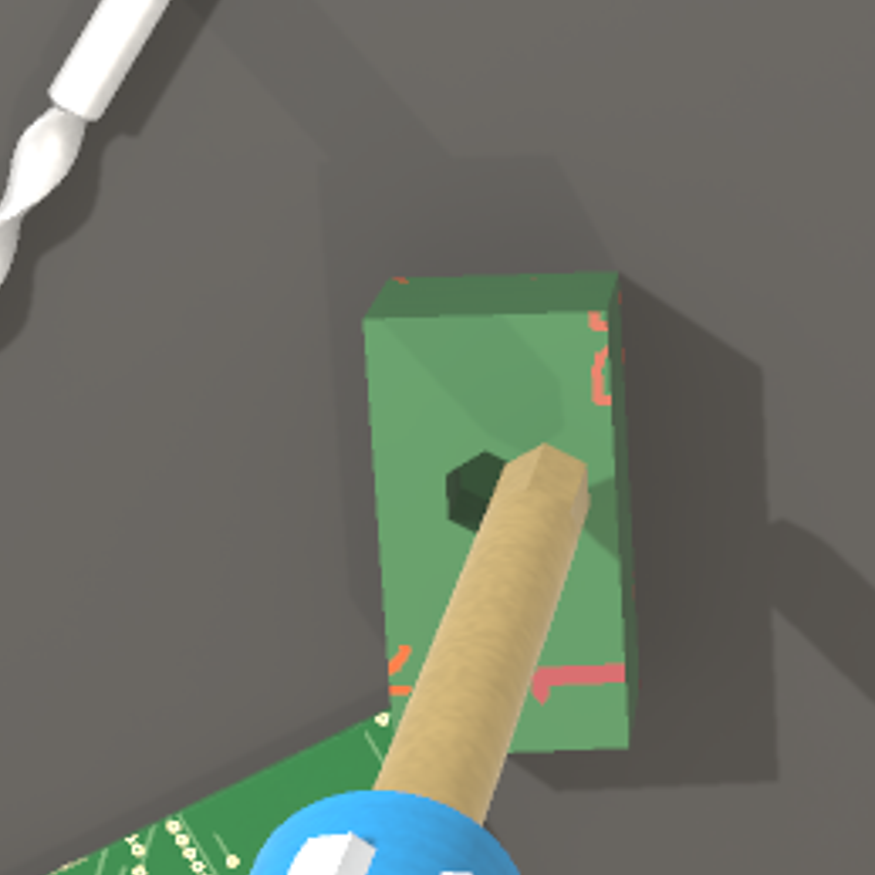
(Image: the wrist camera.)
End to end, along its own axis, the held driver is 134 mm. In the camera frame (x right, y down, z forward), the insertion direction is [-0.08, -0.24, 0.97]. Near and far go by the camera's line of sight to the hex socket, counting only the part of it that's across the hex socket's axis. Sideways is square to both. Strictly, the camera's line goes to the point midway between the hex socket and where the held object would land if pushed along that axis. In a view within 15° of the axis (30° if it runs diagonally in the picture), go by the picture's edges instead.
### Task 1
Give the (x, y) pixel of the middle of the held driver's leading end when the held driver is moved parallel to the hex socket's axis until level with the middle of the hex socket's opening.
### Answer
[555, 460]
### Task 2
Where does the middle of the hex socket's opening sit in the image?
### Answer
[488, 495]
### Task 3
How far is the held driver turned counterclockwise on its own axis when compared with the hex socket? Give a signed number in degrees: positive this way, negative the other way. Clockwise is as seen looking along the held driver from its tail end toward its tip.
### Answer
0
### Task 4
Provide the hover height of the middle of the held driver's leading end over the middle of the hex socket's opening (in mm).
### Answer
7
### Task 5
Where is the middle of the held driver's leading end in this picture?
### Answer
[548, 482]
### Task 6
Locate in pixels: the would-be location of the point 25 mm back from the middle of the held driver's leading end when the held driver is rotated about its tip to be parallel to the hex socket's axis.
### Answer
[520, 574]
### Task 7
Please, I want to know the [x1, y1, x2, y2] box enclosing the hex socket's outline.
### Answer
[445, 453, 530, 537]
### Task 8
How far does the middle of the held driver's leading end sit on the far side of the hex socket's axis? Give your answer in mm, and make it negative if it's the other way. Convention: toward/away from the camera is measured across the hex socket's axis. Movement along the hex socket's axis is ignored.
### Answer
-5
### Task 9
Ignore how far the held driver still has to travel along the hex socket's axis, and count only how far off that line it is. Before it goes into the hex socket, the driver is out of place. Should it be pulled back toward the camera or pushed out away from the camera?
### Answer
Pushed out
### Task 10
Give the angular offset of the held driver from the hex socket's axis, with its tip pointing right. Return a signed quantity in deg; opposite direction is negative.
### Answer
1
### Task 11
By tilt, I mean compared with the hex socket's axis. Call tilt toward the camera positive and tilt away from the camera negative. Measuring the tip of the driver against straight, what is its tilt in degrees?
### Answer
+10°
